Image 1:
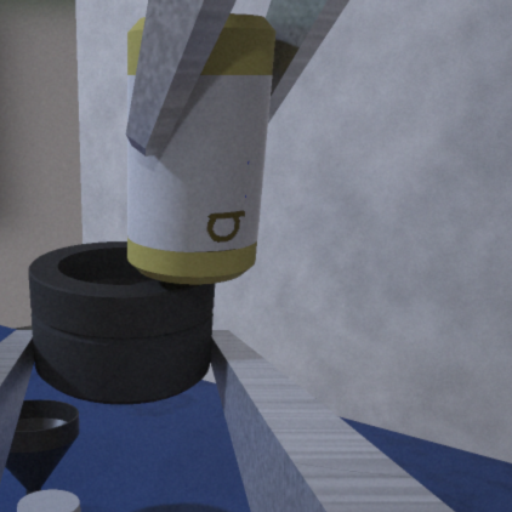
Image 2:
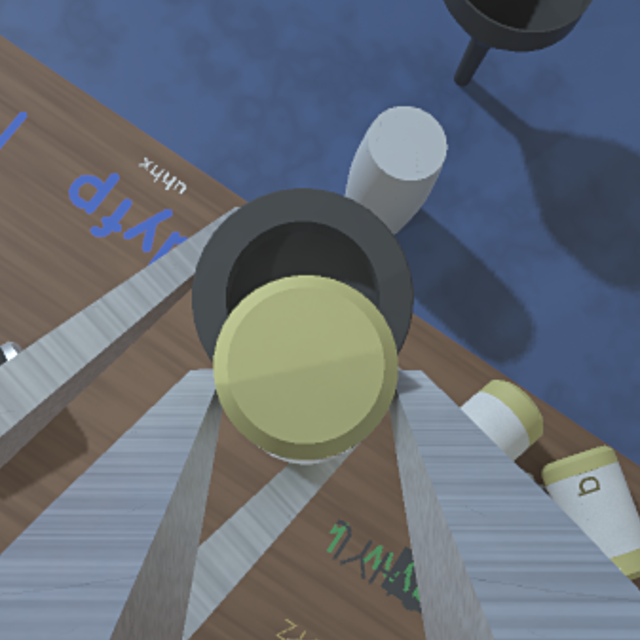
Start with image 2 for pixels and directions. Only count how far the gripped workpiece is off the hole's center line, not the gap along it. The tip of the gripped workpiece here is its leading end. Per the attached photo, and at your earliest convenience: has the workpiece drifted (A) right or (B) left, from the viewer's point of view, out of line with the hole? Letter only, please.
A

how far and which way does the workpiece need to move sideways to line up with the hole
0.7 mm left

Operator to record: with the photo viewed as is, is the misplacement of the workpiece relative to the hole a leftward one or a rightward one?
Rightward

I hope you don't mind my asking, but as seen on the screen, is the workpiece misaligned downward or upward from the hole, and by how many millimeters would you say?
Downward, 17.7 mm

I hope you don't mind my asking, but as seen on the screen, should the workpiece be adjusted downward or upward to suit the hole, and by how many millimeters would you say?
Upward, 17.7 mm

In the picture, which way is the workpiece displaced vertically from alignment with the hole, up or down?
Down
